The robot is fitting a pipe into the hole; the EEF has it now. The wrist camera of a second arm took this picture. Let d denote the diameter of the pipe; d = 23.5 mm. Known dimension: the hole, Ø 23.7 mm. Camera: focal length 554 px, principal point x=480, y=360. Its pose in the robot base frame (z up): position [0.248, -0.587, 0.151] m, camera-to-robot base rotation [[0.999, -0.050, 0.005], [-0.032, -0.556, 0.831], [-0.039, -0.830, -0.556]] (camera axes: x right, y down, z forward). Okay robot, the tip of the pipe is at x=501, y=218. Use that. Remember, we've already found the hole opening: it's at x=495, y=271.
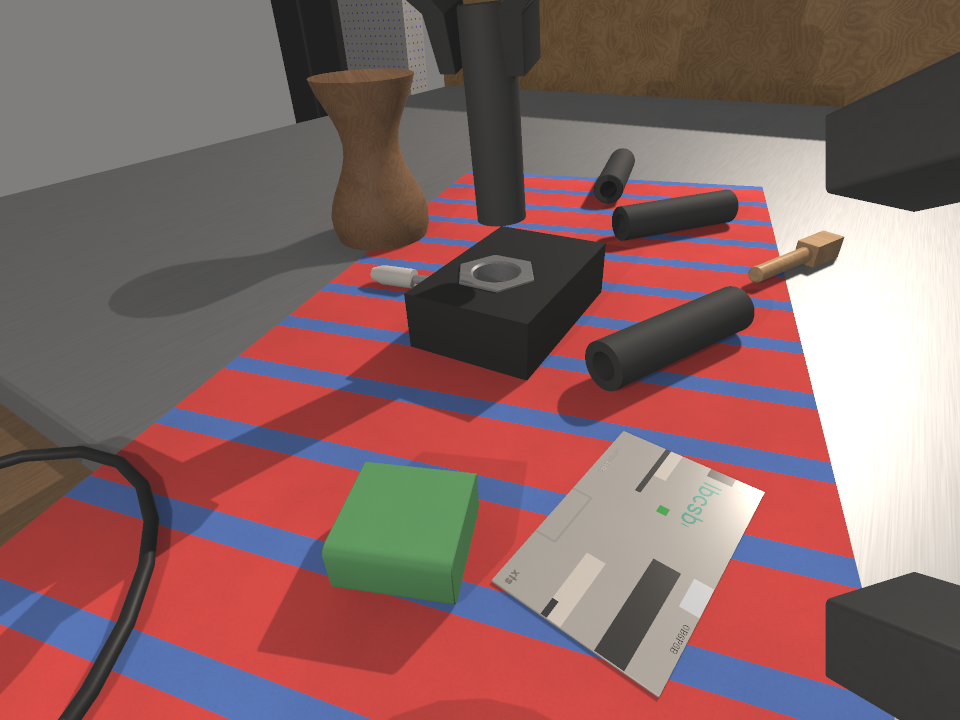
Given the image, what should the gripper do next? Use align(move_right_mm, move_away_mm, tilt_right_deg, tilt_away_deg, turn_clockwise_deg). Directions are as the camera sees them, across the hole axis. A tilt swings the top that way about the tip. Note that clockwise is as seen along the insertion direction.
align(-3.4, -3.2, 3, -1, 0)
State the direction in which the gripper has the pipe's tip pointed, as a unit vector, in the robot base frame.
[0.06, -0.03, -1.00]
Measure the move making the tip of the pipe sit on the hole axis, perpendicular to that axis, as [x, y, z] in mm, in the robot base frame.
[-3.6, -3.0, 0.0]
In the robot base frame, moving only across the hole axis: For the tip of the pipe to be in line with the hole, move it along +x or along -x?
-x
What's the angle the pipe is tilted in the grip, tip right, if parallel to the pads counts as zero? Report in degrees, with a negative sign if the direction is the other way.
4
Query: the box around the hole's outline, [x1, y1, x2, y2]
[472, 261, 519, 281]
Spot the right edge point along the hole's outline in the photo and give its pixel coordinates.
x=519, y=270
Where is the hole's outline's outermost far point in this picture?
x=495, y=261
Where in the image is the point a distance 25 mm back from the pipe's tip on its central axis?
x=497, y=165
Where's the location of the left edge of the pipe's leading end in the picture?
x=477, y=220
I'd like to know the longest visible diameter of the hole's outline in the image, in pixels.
46
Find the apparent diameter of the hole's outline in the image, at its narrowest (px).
20
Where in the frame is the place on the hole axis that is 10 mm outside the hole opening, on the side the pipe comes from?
x=495, y=252
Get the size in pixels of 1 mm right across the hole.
2.0
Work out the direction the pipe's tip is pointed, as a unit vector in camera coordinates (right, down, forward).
[0.10, 0.84, 0.53]
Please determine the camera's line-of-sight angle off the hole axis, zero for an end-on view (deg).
65
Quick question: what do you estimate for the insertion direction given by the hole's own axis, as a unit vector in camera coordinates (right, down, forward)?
[0.04, 0.83, 0.56]
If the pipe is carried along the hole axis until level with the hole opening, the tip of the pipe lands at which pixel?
x=502, y=268
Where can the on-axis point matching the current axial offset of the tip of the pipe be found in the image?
x=494, y=220
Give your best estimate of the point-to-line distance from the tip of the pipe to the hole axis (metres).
0.005
